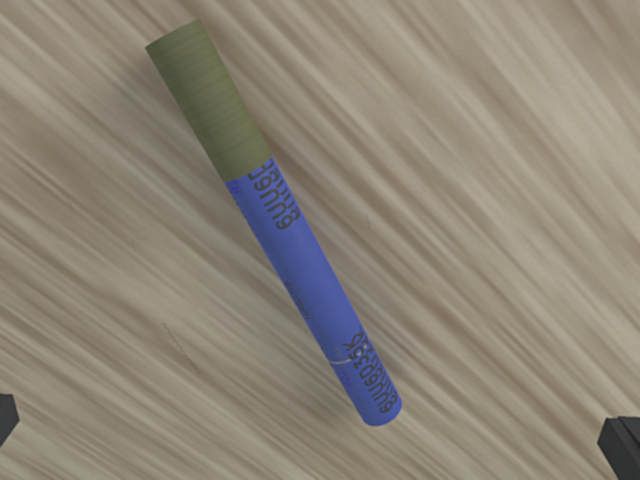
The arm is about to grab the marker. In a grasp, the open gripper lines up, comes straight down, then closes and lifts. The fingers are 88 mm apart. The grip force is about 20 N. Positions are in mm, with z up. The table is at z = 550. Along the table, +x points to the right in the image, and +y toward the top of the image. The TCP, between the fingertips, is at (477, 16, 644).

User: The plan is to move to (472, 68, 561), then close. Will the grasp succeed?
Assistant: No.

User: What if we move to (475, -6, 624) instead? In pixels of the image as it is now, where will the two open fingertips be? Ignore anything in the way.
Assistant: (89, 422) and (522, 439)
